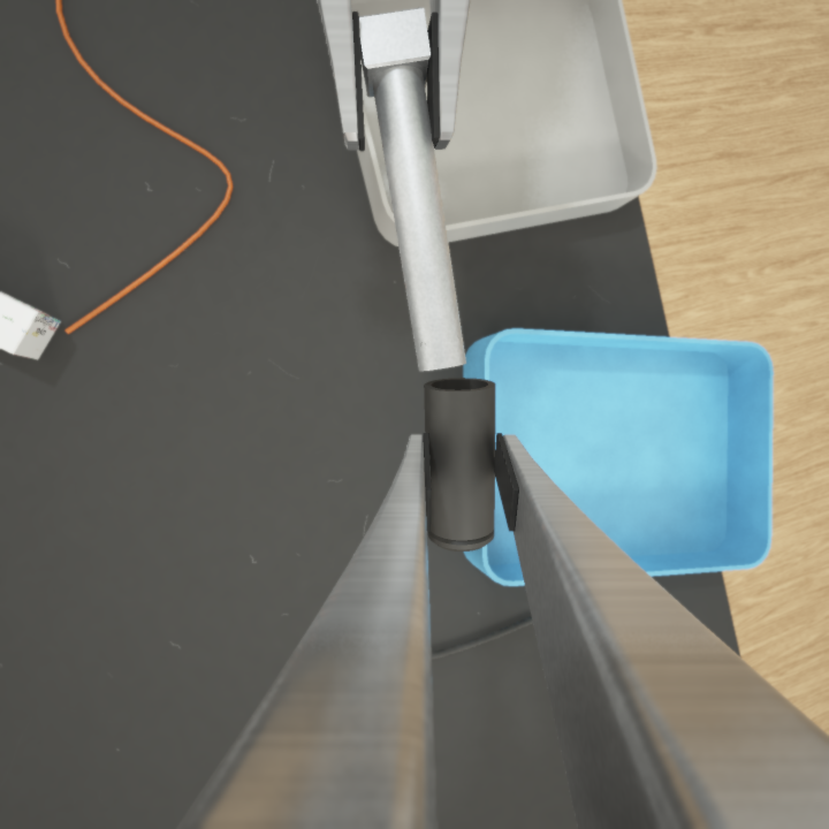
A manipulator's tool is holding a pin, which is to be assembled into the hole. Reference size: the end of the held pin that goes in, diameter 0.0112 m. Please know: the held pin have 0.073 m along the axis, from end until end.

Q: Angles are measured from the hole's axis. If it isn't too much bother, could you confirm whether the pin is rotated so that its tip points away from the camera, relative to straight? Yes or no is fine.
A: No
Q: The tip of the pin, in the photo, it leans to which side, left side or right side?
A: right
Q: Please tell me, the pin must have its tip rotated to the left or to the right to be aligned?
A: To the left.
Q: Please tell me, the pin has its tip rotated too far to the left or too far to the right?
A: Too far to the right.
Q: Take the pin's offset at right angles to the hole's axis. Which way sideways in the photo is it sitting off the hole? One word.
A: left
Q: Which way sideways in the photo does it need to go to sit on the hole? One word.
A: right
